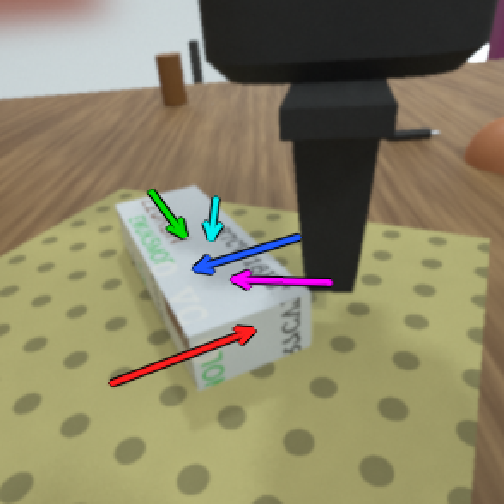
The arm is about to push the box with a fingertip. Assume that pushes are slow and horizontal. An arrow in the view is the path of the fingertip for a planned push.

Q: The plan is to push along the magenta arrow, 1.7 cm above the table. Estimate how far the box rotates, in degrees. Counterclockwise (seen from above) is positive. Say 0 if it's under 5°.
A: -21
